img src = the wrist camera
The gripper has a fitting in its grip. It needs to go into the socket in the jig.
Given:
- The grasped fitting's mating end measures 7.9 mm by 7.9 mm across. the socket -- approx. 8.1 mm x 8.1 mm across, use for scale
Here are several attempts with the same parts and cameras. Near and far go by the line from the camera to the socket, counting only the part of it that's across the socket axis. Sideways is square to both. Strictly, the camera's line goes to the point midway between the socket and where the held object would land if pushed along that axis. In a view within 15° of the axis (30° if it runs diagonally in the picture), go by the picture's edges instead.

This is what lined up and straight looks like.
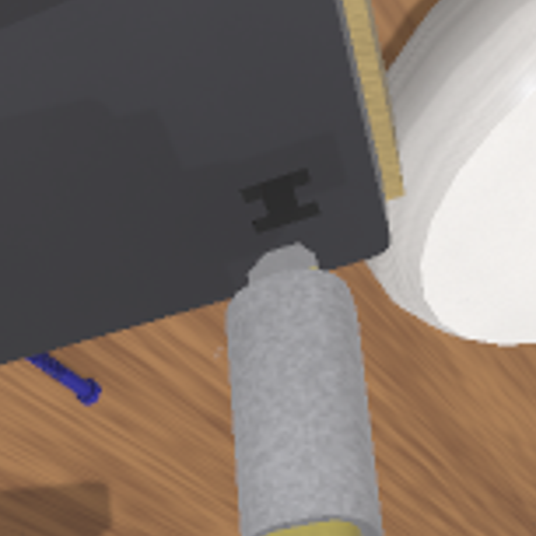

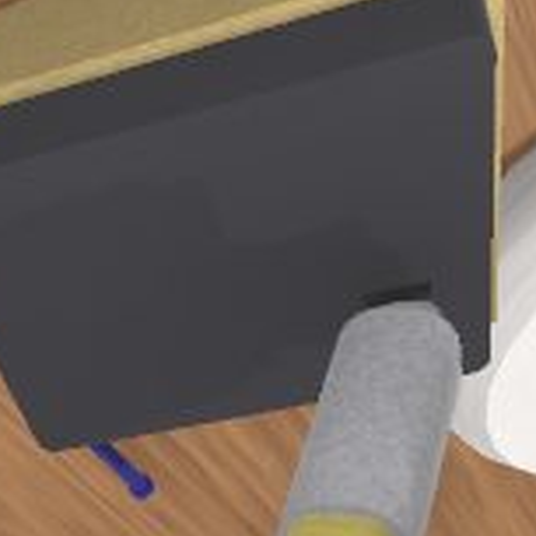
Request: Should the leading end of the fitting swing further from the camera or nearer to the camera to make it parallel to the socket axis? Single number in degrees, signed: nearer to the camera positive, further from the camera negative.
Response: 9

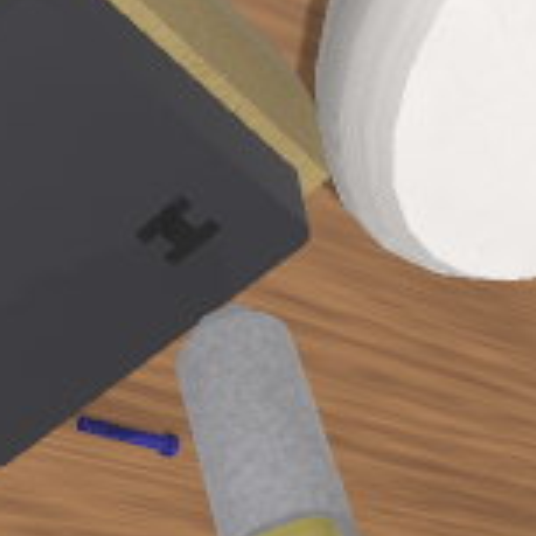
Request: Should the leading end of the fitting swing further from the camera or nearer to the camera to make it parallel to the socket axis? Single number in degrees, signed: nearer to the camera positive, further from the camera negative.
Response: 6

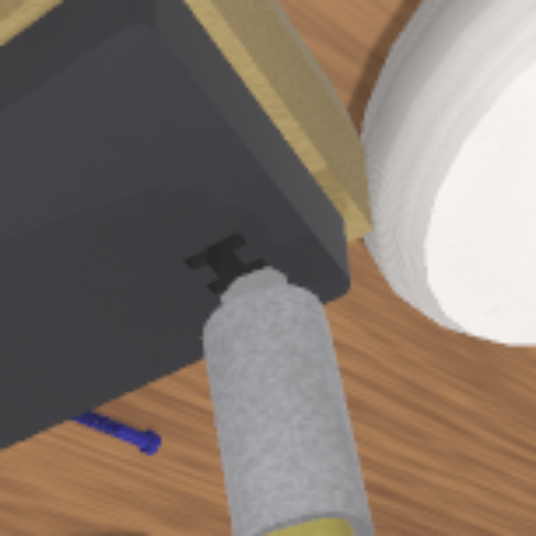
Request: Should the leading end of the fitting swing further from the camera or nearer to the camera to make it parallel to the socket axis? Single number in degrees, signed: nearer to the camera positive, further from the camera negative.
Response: 3

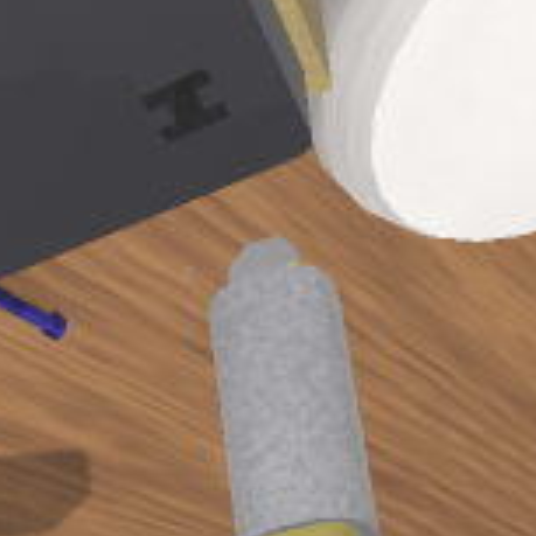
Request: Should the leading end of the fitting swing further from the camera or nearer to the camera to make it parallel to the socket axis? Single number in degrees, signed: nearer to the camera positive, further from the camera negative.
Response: 0

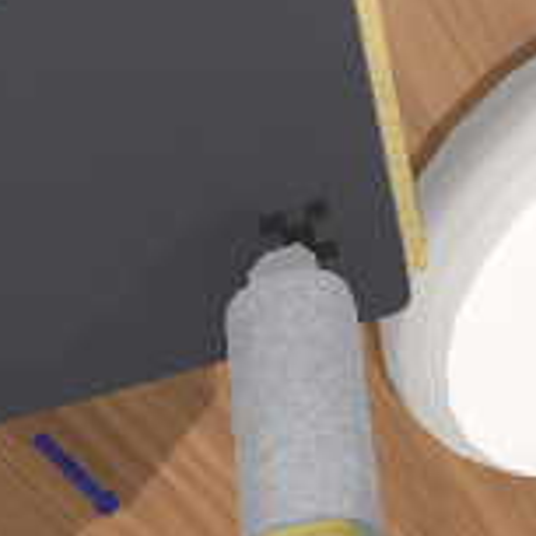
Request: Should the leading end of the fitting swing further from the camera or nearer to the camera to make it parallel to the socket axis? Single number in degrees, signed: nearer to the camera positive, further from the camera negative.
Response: -16

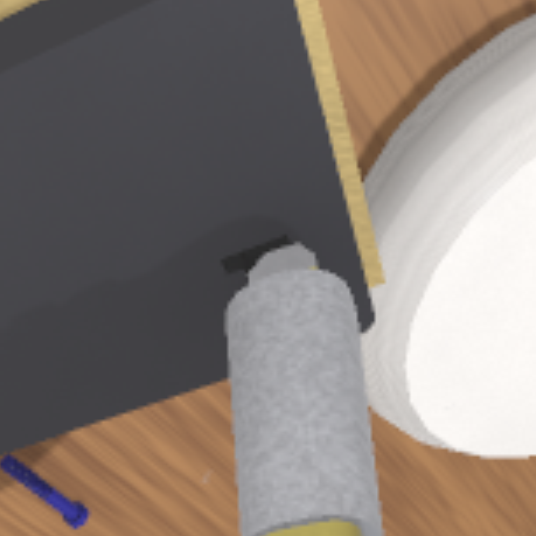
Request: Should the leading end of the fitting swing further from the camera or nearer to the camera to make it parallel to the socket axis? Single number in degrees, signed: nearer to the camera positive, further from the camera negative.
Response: -11

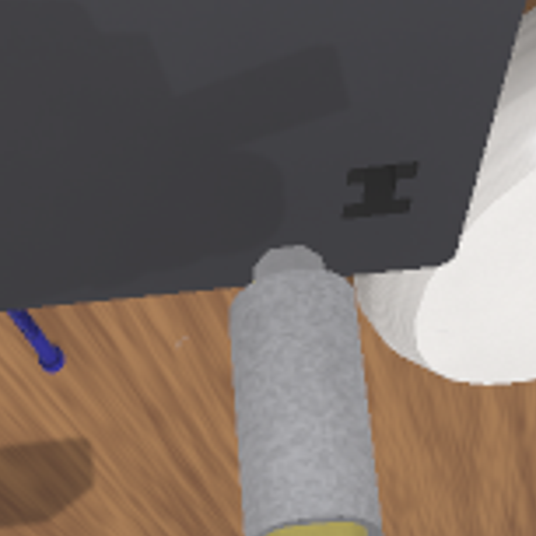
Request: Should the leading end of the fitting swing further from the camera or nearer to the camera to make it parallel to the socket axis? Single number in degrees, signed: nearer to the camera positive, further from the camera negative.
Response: 0
